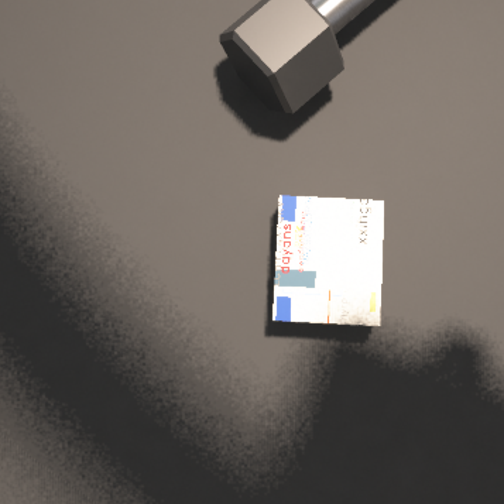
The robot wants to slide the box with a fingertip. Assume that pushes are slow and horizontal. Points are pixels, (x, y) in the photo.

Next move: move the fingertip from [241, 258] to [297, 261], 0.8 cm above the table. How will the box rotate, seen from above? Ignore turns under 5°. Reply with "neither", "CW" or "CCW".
neither
